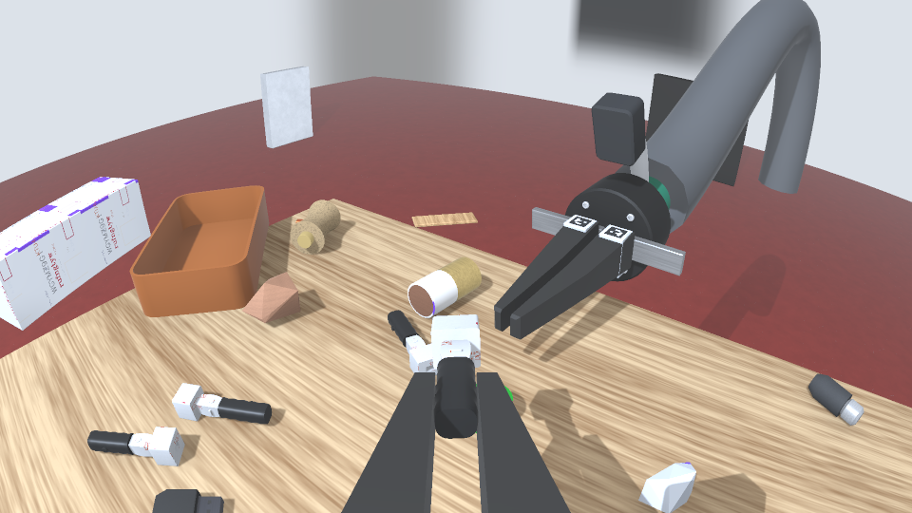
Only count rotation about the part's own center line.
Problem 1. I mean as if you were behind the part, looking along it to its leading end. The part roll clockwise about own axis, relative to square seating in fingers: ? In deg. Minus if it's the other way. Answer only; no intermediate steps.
-3
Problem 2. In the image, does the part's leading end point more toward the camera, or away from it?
Away
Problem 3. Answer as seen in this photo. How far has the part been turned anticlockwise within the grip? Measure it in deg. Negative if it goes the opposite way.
3
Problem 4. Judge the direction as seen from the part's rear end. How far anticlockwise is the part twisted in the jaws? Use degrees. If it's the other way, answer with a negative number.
3
